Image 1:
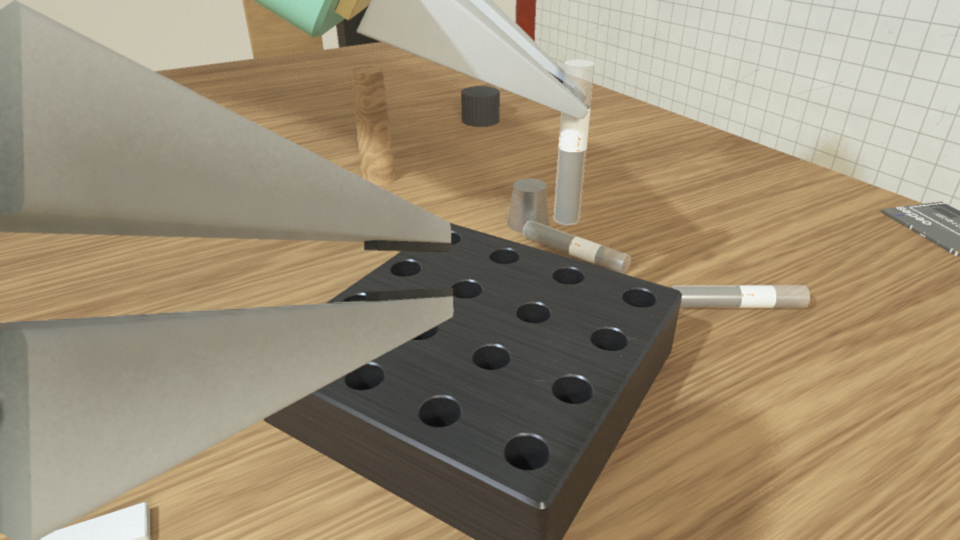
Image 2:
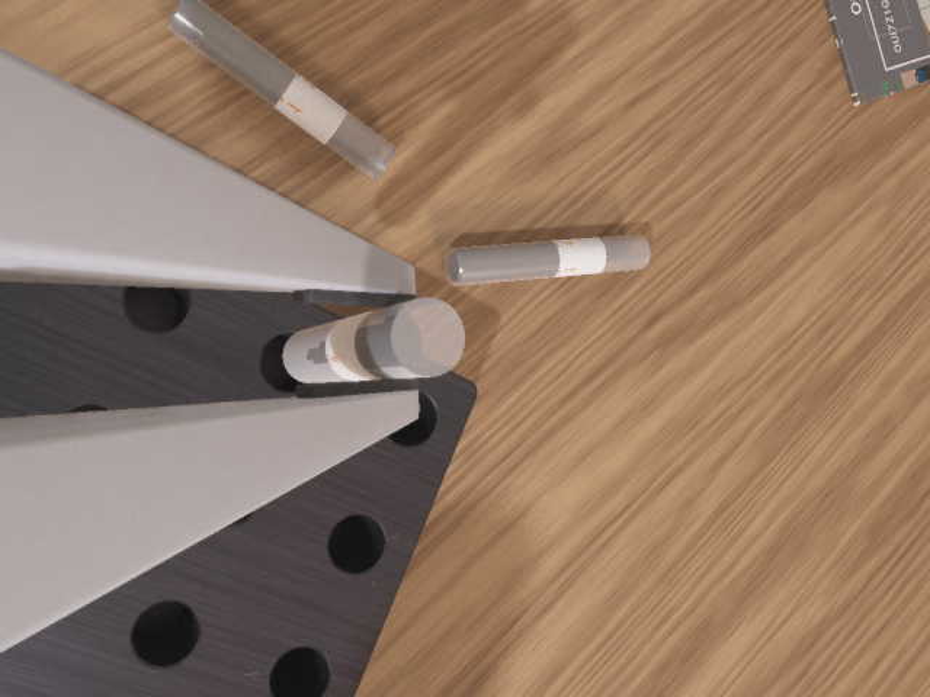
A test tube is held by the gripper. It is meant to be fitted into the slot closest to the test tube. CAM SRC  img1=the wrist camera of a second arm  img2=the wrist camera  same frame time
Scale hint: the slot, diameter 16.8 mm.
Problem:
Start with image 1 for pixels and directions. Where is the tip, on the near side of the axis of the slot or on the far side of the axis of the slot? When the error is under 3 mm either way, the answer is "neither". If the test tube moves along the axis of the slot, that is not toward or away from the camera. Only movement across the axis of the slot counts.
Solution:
neither
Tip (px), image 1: (566, 220)
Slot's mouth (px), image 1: (568, 275)
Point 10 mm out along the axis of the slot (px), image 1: (569, 259)
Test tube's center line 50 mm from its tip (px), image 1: (574, 124)
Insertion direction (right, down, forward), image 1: [0.01, 0.85, 0.53]
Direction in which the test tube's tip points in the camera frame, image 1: [0.00, 0.86, 0.52]
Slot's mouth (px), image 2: (291, 362)
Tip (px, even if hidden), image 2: (308, 356)
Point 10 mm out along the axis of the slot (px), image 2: (299, 361)
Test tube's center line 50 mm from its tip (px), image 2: (374, 345)
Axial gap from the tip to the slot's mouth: 32.0 mm
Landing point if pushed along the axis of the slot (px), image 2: (280, 359)
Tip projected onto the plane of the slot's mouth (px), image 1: (562, 274)

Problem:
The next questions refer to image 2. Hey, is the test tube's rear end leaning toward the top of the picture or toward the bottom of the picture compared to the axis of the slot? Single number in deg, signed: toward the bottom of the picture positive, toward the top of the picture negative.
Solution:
-0.9

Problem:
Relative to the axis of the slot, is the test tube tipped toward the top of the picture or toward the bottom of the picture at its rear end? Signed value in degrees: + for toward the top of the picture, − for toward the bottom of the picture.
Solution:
0.9

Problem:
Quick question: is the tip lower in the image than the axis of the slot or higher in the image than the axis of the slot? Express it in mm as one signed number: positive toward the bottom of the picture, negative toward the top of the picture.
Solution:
-0.9
